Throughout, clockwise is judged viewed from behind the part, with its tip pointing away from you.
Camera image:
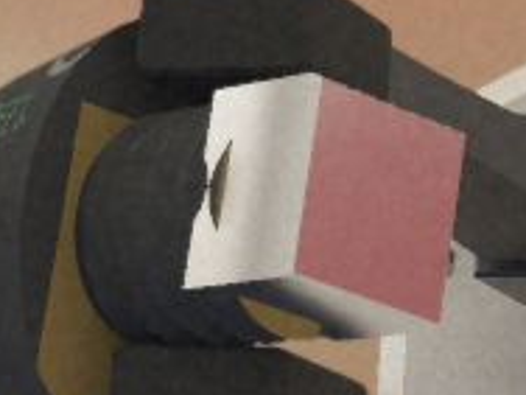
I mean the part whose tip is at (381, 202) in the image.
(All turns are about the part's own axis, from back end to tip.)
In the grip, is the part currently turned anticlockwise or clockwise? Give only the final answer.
Anticlockwise
